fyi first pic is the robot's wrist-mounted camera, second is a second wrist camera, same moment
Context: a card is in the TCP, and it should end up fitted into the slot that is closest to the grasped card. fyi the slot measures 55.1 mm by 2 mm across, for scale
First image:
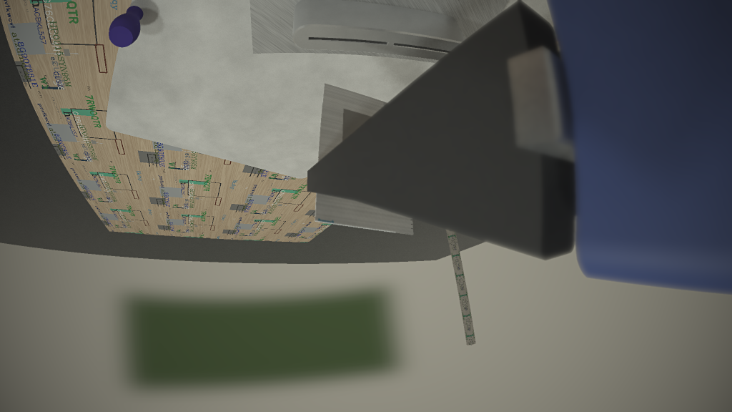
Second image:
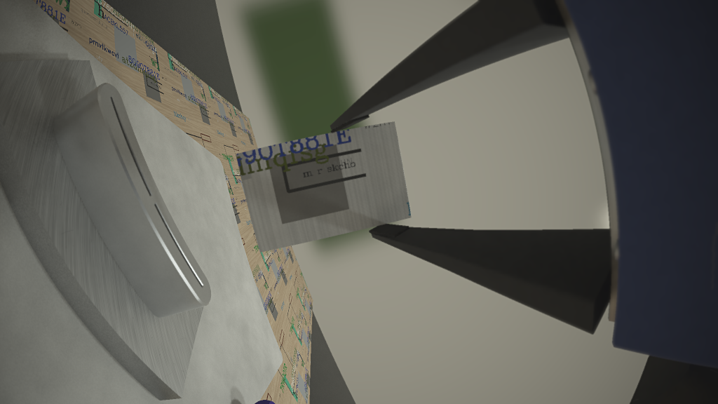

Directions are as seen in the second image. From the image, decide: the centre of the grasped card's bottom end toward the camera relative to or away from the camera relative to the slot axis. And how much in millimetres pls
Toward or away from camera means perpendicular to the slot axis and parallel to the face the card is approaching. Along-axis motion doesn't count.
5 mm away

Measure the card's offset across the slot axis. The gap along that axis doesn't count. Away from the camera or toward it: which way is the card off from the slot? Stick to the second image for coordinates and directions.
away

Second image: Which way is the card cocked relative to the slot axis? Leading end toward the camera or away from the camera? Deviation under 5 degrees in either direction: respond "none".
none

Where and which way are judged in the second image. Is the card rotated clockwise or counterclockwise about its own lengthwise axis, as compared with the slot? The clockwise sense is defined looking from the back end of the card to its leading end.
clockwise

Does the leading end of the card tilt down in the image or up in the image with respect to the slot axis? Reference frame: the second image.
up

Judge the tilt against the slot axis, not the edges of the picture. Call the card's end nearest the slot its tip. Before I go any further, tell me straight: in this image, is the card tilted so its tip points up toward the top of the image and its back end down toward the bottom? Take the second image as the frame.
Yes

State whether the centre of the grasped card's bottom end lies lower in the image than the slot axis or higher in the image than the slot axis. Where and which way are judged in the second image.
higher

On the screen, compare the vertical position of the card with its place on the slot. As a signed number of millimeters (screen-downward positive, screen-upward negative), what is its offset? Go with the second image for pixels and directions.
-10 mm
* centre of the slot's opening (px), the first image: [349, 40]
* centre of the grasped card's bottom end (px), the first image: [365, 95]
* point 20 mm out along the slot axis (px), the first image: [352, 58]
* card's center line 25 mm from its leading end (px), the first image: [365, 127]
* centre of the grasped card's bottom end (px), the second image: [247, 204]
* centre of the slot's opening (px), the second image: [179, 247]
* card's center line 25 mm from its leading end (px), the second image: [292, 193]
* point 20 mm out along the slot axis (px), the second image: [208, 237]
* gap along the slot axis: 45 mm
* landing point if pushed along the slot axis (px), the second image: [177, 230]
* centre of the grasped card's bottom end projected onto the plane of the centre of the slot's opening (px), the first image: [356, 49]

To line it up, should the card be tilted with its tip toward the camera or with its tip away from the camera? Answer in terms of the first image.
Tilt it 2° with its tip toward the camera.

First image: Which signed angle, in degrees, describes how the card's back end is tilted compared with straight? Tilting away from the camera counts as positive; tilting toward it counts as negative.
-2°
